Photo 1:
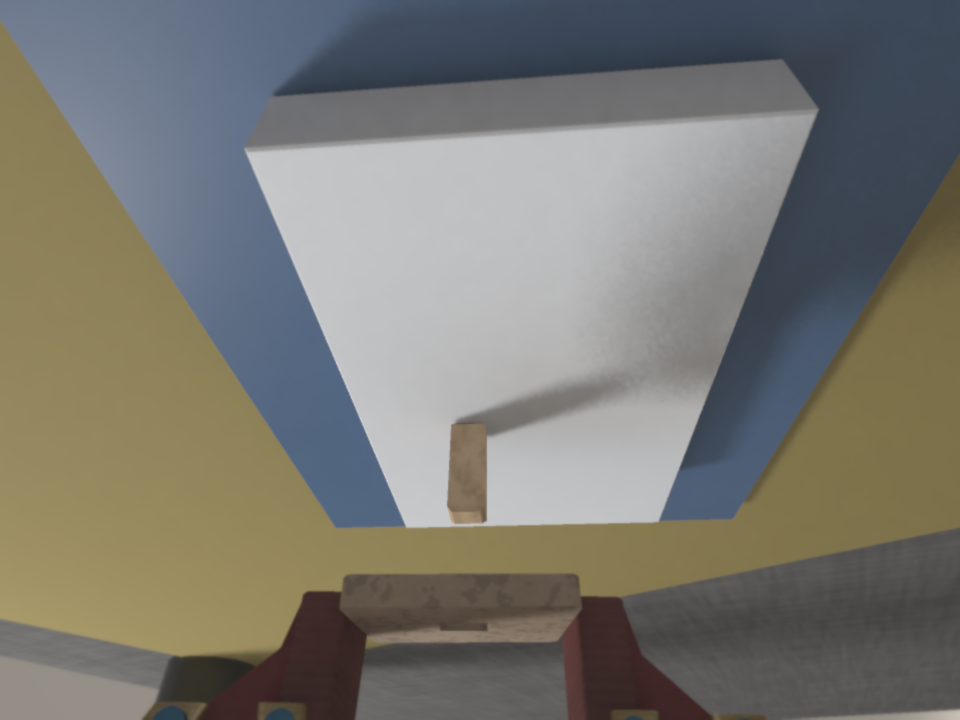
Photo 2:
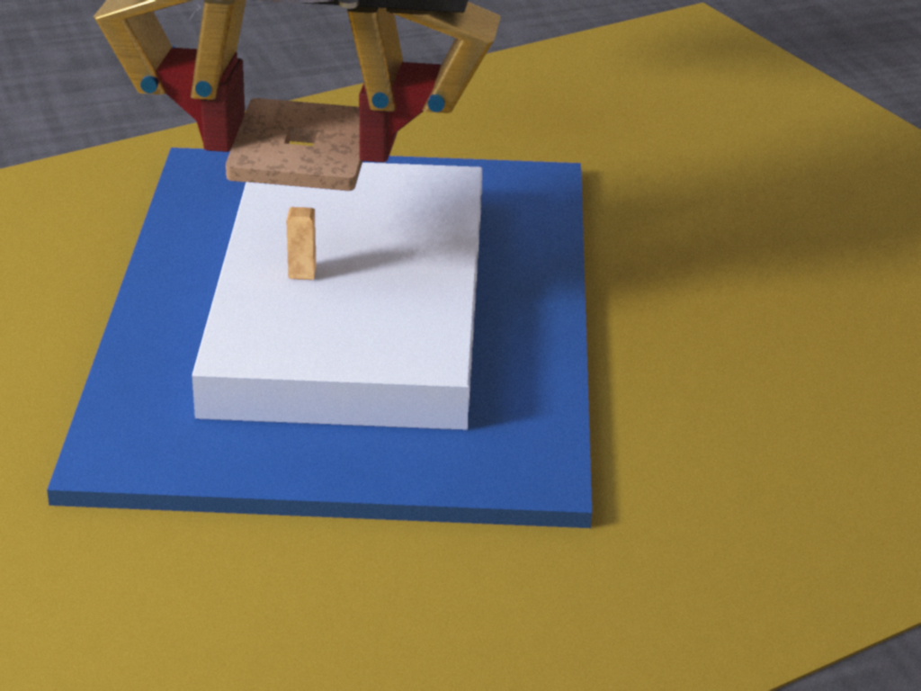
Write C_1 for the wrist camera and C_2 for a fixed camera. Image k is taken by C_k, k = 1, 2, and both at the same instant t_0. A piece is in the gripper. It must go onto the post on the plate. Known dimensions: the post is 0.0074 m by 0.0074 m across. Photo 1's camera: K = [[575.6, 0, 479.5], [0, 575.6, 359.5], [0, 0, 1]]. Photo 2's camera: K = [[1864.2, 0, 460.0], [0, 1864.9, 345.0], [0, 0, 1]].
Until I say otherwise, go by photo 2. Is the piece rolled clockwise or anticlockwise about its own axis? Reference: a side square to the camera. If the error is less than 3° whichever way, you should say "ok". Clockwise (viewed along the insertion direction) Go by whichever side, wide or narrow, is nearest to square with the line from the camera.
clockwise
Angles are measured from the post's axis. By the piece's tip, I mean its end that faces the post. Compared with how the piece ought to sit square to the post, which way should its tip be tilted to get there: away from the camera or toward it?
Toward it
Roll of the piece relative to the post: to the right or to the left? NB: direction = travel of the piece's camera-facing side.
left
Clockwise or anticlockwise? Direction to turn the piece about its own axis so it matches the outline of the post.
anticlockwise
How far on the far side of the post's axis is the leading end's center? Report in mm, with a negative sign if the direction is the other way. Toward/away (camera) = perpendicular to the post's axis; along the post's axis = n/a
4.7
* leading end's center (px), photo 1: [463, 598]
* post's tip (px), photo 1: [467, 517]
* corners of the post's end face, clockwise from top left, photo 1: [451, 512], [480, 511], [482, 523], [454, 524]
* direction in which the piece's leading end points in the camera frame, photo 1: [0.00, -0.83, 0.55]
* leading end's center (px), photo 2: [301, 150]
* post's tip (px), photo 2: [300, 211]
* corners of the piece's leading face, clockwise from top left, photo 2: [252, 111], [374, 121], [354, 192], [225, 180]
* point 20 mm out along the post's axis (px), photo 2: [298, 148]
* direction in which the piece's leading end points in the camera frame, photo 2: [-0.02, 0.77, 0.64]
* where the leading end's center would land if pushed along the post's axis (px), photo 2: [303, 203]
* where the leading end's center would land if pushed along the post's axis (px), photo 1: [466, 507]
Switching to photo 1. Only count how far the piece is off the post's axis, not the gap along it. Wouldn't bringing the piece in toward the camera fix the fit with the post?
No
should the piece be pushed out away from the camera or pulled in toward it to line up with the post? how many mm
pushed out away from the camera, 4.7 mm
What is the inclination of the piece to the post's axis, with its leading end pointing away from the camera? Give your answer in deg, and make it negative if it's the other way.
-6
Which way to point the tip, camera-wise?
Away from the camera.
